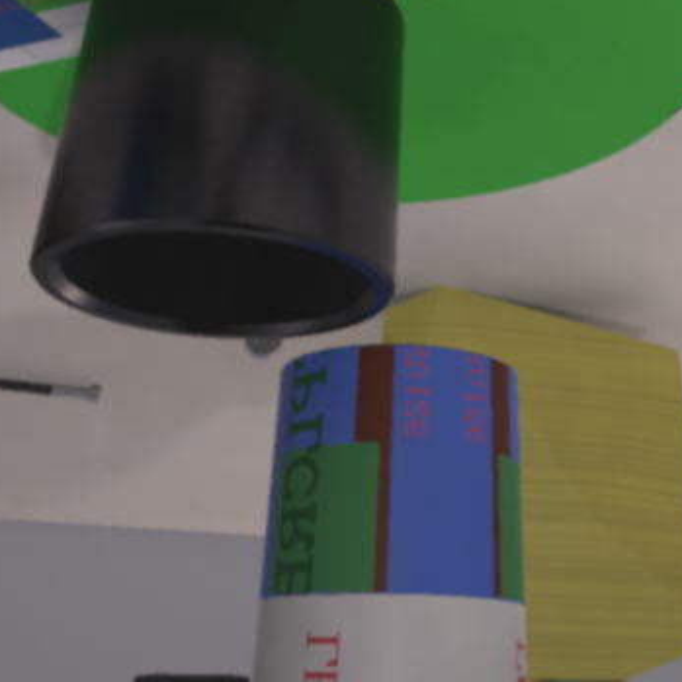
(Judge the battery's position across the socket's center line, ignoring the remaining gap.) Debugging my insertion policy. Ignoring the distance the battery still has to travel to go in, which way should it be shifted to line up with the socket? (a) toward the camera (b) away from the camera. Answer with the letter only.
a

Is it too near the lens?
No

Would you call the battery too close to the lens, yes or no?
No

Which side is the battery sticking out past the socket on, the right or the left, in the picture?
right

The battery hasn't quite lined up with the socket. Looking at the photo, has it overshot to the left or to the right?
It has overshot to the right.

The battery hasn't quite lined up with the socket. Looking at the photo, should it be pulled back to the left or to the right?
It should be pulled back to the left.
